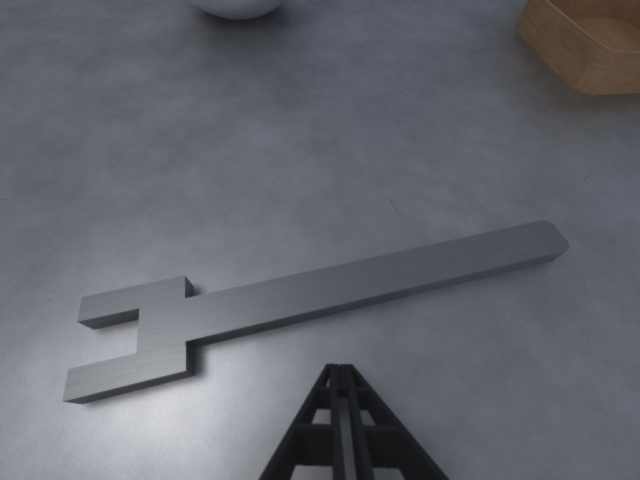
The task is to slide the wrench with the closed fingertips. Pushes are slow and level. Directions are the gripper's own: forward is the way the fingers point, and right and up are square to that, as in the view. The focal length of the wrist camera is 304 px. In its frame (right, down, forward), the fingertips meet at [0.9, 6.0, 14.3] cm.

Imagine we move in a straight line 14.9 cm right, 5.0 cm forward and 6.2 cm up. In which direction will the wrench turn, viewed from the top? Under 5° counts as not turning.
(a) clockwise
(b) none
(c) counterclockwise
b
